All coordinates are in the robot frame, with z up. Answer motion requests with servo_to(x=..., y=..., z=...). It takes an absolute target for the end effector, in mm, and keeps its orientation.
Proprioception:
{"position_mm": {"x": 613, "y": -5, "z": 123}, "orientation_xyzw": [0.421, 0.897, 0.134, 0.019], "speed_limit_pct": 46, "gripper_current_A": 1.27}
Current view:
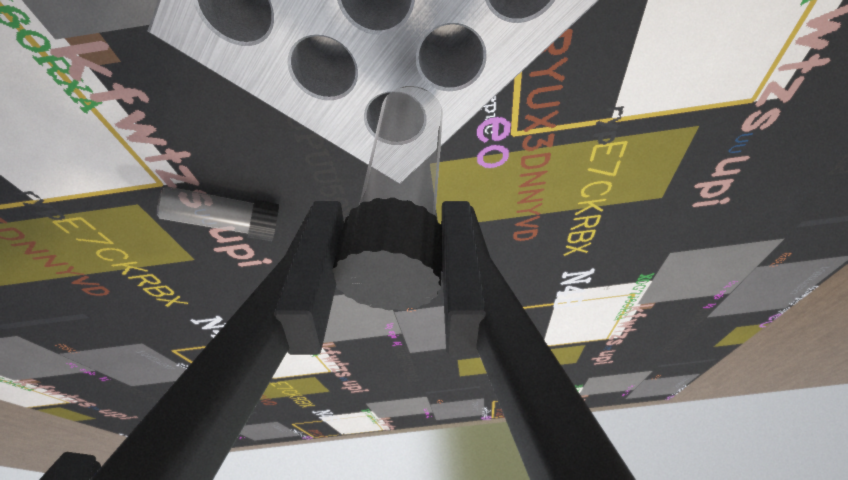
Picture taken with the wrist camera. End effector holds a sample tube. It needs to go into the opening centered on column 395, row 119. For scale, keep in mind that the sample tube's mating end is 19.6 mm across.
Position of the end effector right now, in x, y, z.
{"x": 613, "y": -5, "z": 123}

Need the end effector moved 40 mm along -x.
servo_to(x=573, y=-5, z=123)
